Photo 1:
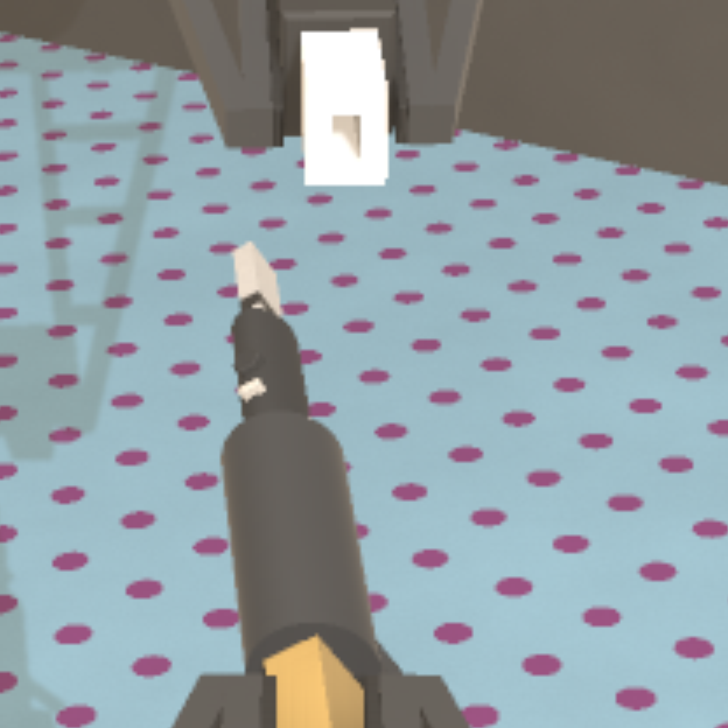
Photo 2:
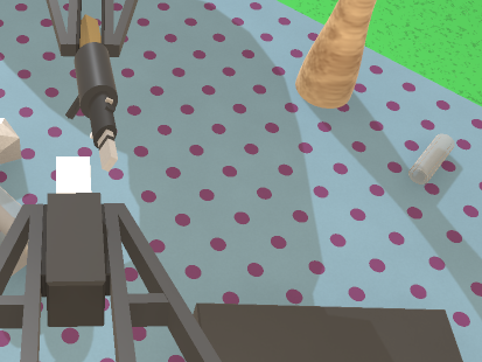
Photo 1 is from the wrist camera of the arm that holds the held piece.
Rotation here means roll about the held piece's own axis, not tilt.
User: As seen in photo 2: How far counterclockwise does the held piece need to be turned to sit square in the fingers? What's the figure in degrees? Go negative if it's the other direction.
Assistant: 30
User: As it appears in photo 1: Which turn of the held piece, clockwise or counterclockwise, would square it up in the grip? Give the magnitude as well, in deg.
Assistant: 30° clockwise
